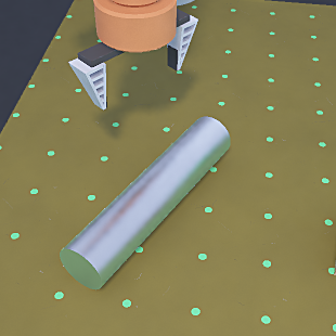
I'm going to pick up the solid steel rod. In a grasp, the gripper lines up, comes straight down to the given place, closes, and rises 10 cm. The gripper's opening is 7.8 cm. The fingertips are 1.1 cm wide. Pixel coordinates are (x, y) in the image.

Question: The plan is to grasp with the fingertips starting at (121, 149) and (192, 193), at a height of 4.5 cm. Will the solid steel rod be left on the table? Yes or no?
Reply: Yes
